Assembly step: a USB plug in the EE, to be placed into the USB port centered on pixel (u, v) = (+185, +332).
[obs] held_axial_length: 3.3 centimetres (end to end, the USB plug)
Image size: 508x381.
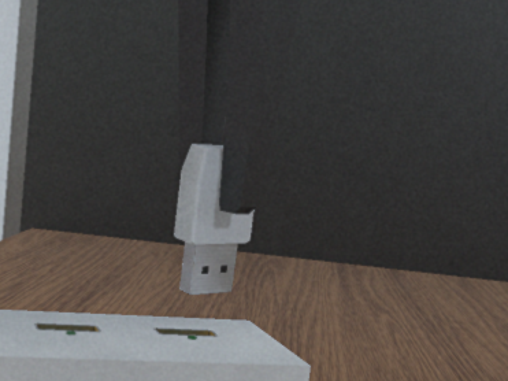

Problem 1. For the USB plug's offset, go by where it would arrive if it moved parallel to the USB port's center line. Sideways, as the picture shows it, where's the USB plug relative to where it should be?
Too far right
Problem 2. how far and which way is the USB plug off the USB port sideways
3.5 mm right
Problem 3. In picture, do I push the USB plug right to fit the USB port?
No
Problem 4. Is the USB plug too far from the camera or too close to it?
Too far from the camera, by 11.3 mm.
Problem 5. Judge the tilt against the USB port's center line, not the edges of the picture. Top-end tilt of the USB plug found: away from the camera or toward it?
The top end is tilted 4° toward the camera.
